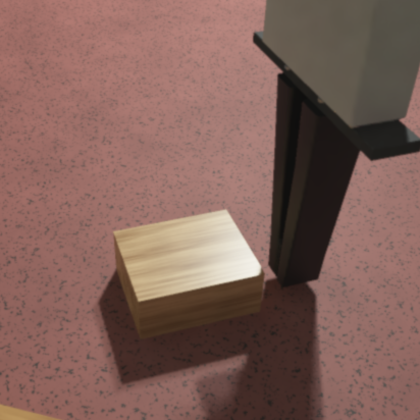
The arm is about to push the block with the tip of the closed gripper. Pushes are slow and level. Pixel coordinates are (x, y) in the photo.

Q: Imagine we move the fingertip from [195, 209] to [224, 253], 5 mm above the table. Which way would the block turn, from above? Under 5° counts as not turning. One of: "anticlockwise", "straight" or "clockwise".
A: clockwise
